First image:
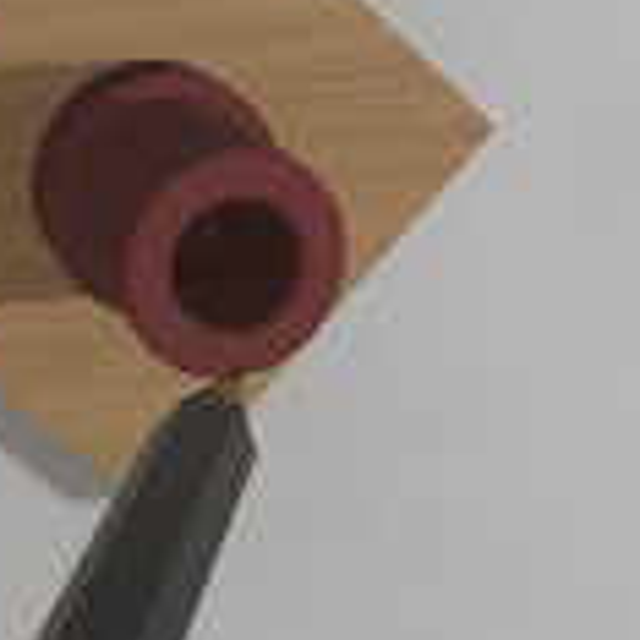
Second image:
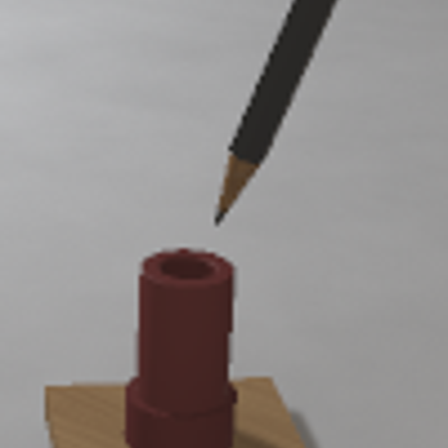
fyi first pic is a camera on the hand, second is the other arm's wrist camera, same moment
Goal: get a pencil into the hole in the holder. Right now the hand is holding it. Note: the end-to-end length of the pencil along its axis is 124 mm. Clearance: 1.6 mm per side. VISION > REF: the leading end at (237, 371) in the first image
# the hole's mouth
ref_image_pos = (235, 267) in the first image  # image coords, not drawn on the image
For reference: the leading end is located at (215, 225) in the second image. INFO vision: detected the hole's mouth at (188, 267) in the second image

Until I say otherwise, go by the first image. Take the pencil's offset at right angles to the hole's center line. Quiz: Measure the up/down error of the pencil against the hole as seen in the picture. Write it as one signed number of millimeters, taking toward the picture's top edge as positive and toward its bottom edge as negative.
-7 mm

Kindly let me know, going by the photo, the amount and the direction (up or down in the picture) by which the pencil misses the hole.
Down, 7 mm

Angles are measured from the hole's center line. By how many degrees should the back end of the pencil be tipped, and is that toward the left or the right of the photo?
21°, toward the right.

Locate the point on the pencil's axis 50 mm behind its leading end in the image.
(128, 603)

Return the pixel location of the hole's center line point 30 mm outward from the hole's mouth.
(336, 364)

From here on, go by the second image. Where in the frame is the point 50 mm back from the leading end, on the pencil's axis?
(306, 21)

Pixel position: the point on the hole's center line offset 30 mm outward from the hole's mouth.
(195, 128)

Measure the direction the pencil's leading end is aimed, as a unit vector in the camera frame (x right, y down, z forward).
[-0.31, 0.72, 0.62]

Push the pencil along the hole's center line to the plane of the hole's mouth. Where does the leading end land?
(213, 259)

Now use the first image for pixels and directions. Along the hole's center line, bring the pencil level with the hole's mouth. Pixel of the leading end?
(216, 346)
